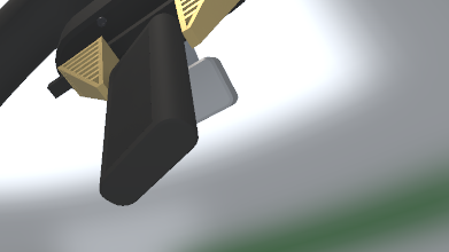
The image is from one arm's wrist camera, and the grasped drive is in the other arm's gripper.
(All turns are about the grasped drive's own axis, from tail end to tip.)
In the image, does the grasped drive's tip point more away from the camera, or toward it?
Toward
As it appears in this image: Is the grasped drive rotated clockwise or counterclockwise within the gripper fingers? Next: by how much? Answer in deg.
20° counterclockwise
